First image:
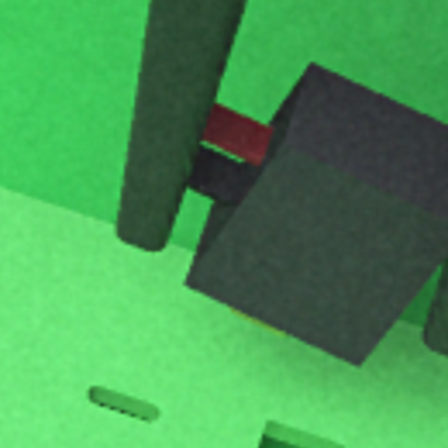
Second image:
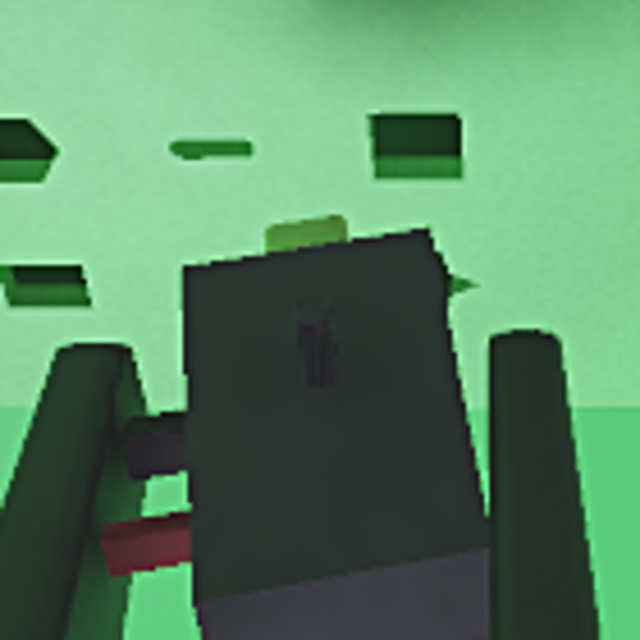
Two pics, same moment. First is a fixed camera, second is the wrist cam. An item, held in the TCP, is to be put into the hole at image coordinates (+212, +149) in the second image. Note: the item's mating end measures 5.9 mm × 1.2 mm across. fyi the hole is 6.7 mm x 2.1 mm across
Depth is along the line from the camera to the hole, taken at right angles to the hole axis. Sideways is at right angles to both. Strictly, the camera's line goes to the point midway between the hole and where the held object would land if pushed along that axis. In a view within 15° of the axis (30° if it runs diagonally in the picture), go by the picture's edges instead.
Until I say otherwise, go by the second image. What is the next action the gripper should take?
Tilt the item's back end 11° left, pivoting on its tip. Move the item 7.8 mm left and 6.6 mm away from the camera. Then slide it straight in.
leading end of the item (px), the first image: [258, 320]
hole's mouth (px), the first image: [123, 403]
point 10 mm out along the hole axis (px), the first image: [140, 339]
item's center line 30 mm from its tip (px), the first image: [388, 144]
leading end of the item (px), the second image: [305, 225]
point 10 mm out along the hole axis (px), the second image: [189, 246]
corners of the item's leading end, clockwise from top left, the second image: [263, 225], [345, 212], [346, 225], [265, 238]
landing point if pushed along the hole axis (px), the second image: [324, 104]
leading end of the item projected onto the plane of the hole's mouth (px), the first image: [235, 399]

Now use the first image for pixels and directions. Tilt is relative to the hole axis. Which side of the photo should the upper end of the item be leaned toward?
The left.

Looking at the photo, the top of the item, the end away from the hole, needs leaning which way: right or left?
left
